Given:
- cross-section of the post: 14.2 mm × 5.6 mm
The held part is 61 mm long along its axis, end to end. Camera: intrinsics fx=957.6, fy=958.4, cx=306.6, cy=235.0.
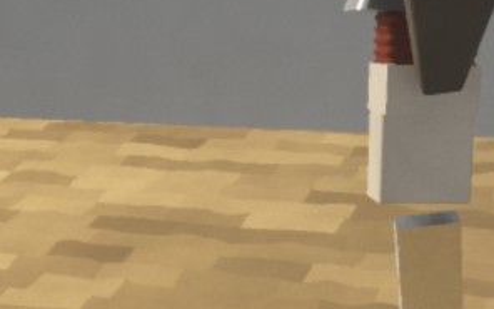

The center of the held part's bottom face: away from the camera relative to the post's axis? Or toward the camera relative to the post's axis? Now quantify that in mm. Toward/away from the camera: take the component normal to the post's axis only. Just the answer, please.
1.9 mm away
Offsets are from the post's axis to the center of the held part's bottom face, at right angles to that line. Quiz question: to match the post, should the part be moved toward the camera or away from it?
Toward it
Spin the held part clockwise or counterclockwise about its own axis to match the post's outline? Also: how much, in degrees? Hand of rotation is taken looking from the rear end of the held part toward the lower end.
7° clockwise
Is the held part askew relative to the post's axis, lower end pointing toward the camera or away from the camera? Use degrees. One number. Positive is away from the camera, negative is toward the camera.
-19
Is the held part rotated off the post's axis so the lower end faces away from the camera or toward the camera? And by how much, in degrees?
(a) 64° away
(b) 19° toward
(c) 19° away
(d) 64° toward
b
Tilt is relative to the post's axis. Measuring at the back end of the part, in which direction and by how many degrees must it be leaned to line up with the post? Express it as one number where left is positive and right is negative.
+5°
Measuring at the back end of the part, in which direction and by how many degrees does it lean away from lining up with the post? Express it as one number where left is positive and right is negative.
-5°
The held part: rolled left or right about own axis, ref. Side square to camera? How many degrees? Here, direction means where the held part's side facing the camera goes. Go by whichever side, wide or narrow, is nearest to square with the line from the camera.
16° right
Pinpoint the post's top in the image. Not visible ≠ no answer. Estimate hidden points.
x=426, y=219
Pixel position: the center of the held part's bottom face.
x=418, y=199
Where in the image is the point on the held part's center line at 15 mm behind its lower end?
x=421, y=131
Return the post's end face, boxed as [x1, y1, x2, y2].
[393, 210, 461, 229]
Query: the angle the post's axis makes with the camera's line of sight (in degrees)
60
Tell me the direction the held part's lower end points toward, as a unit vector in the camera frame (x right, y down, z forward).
[-0.02, 0.98, 0.20]
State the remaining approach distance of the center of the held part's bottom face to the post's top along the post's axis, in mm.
4.2 mm
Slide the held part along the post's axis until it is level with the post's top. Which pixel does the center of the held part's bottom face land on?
x=418, y=216
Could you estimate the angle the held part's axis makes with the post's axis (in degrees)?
20
